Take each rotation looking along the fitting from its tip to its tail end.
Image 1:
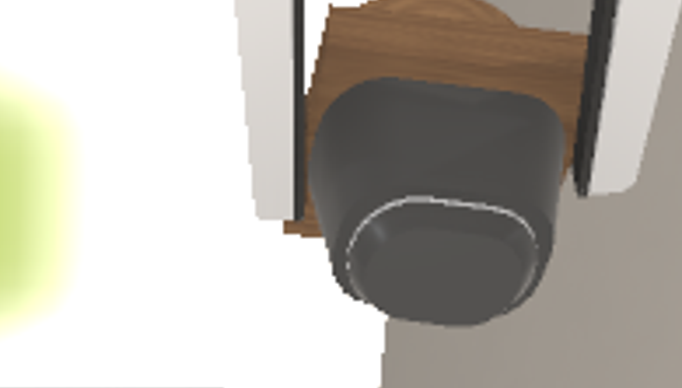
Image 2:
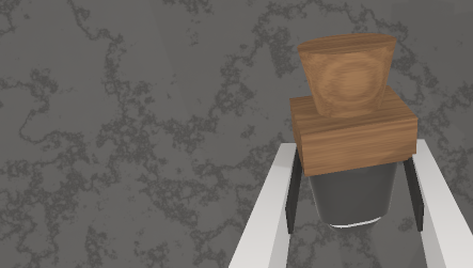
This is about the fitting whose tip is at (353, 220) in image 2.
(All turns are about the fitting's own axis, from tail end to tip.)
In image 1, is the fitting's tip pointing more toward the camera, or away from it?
toward

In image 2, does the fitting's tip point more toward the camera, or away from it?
away

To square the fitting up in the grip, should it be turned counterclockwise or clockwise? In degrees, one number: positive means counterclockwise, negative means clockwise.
14
